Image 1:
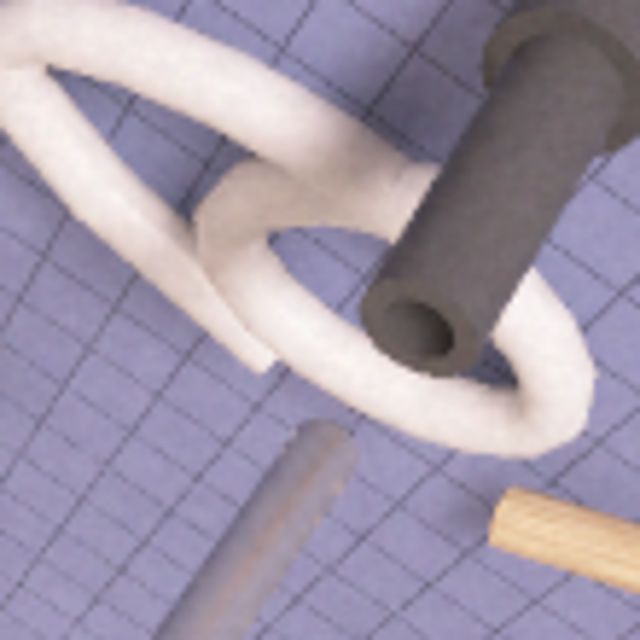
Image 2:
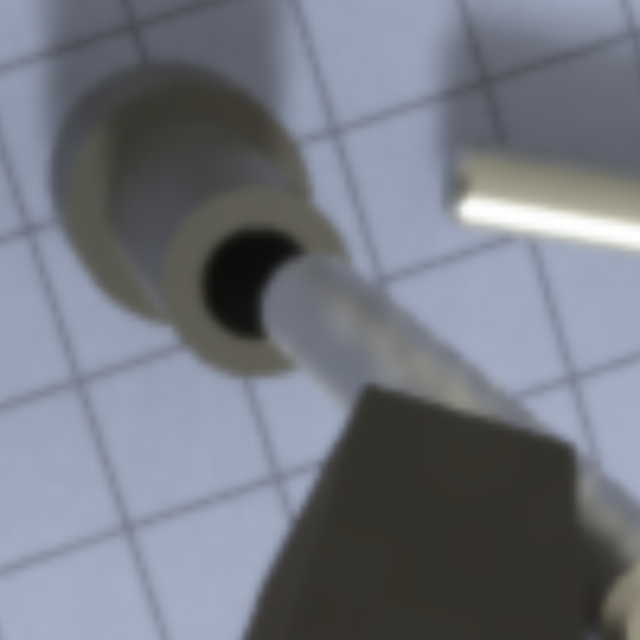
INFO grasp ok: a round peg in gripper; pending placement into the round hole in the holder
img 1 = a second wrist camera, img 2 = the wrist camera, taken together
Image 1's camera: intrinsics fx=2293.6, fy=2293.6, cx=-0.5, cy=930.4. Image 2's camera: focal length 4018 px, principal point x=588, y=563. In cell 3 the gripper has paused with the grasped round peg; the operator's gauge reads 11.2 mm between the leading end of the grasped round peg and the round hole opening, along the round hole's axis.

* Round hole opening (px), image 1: x=418, y=329
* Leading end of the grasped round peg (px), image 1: x=332, y=439
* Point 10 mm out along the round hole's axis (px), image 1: x=356, y=433
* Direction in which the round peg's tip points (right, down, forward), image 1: [0.52, -0.76, 0.39]
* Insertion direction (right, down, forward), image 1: [0.49, -0.80, 0.34]
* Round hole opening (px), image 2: x=257, y=283
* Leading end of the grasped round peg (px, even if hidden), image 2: x=313, y=305
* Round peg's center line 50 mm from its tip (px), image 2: x=634, y=592
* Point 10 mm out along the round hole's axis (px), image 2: x=289, y=319
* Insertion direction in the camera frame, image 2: [-0.22, -0.23, 0.95]
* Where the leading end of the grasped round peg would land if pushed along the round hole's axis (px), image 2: x=277, y=266
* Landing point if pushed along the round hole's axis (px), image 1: x=402, y=323
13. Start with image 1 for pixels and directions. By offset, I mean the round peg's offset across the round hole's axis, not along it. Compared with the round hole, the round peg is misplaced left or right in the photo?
Left
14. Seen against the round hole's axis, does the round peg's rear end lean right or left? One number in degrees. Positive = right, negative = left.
-3
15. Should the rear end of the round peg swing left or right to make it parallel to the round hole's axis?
Right
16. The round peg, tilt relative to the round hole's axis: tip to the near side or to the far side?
Far side
